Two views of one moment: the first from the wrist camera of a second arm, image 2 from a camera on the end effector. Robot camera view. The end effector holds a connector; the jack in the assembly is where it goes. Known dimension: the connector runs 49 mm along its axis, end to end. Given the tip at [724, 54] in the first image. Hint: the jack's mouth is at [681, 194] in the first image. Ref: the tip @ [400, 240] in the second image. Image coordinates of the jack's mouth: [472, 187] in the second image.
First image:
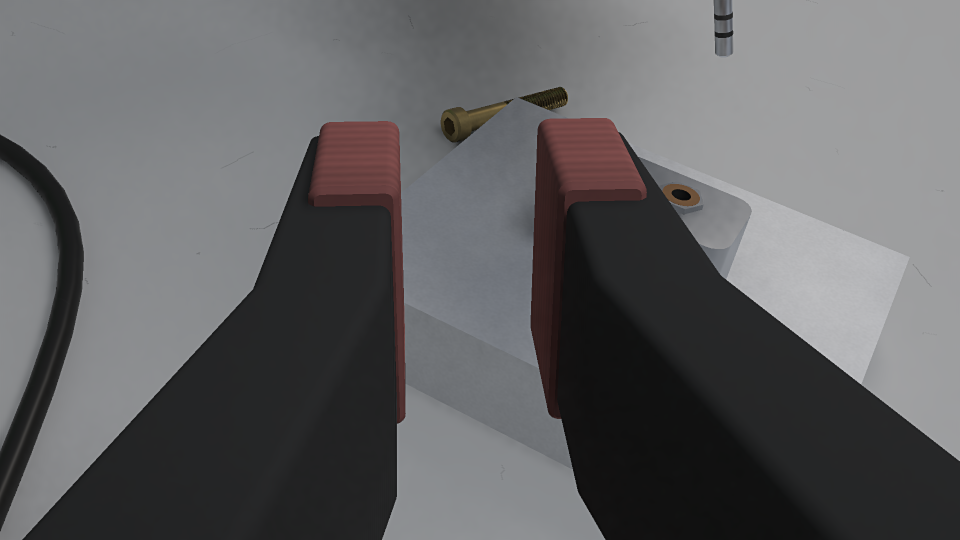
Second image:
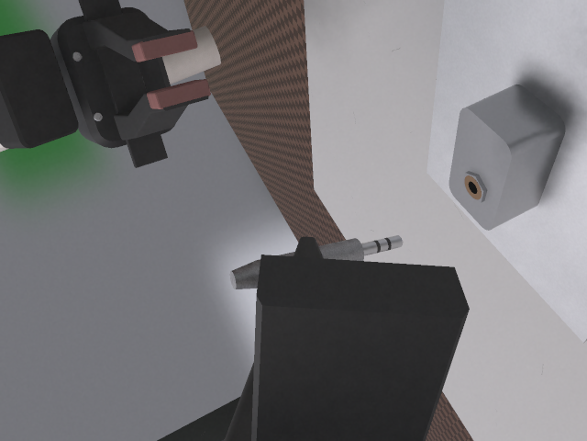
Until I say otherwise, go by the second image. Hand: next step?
Tilt the connector's back end 12 degrees toward the bottom of the picture and 14 degrees further from the camera, pivoting on its tip. Move the connector 4 mm toward the top of the picture and 4 mm further from the camera. Then slide it straight in.
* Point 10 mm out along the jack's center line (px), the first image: [694, 154]
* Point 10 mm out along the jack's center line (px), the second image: [444, 201]
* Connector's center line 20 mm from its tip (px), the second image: [337, 255]
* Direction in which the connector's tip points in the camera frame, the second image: [0.91, -0.18, 0.38]
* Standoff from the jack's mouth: 29 mm
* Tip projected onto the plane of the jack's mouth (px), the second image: [486, 197]
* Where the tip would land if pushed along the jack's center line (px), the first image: [683, 179]

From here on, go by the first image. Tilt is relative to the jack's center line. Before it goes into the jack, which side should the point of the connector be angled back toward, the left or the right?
It should be angled back toward the left.
